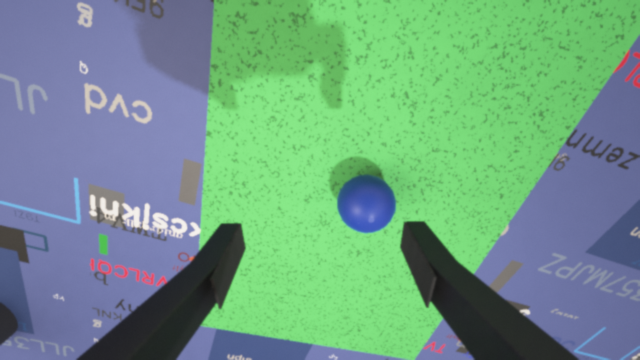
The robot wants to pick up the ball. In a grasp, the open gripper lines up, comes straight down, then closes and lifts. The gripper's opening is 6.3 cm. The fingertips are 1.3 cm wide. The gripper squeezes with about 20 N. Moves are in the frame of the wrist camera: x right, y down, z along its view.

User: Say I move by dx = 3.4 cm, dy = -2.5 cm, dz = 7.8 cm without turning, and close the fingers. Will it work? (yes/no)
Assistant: no
